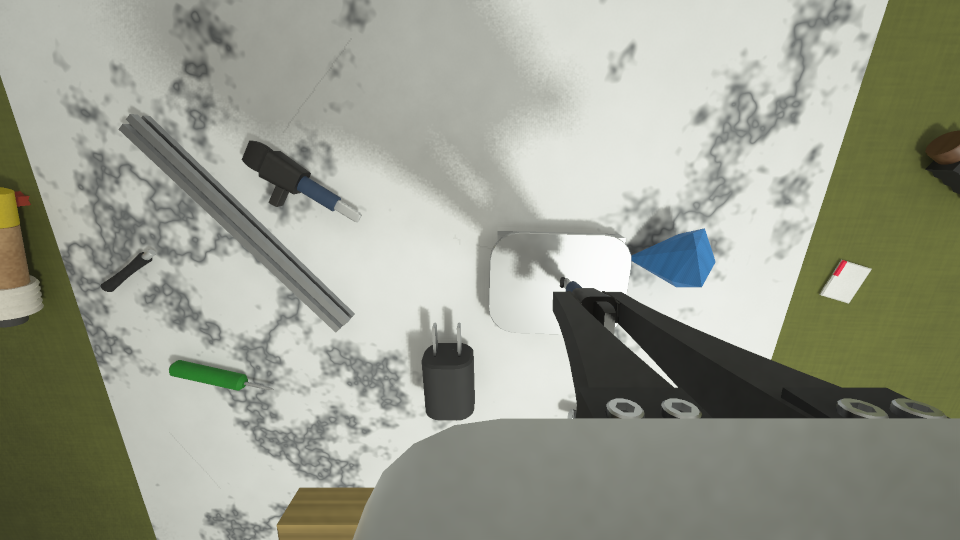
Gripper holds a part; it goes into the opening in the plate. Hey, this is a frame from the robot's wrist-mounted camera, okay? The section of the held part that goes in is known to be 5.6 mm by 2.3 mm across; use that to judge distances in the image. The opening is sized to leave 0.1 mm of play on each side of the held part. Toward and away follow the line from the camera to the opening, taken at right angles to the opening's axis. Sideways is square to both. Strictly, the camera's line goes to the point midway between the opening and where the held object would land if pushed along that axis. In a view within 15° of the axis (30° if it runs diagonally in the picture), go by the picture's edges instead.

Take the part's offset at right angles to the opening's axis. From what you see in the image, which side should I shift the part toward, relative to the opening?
The left
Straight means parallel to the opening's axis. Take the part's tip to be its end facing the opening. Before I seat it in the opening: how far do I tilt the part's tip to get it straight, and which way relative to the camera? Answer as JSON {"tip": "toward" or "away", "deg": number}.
{"tip": "toward", "deg": 4}
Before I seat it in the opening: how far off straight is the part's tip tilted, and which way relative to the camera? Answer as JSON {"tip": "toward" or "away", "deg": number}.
{"tip": "away", "deg": 4}
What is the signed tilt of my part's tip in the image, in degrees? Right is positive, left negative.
-5°
